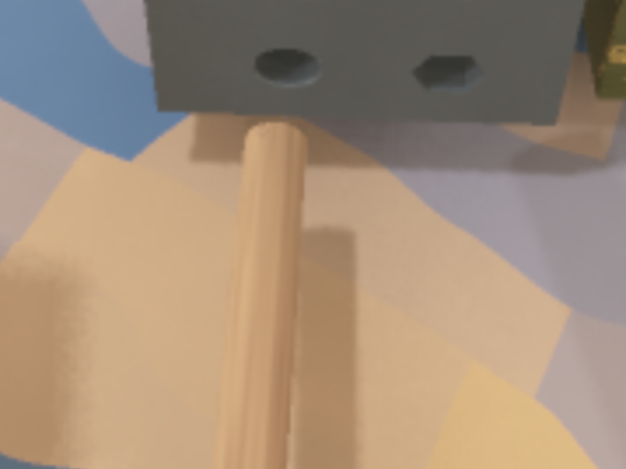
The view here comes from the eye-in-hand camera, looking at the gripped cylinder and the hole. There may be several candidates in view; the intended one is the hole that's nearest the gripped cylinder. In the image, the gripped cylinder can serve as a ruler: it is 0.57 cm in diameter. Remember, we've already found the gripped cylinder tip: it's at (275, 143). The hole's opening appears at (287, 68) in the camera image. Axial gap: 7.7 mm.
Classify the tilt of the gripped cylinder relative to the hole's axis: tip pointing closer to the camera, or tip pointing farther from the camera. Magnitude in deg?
Farther, 11°
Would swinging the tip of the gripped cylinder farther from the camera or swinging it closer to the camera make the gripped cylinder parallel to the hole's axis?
Closer
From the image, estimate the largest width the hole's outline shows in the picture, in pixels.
66 px
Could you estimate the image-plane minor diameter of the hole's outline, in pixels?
35 px
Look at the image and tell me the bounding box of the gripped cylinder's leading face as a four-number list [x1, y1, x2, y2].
[245, 122, 306, 163]
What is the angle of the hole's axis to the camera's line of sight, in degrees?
59°
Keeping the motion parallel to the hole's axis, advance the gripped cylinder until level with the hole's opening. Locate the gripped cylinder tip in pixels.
(281, 69)
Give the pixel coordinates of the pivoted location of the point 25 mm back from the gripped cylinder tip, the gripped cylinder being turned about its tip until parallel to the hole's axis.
(255, 425)
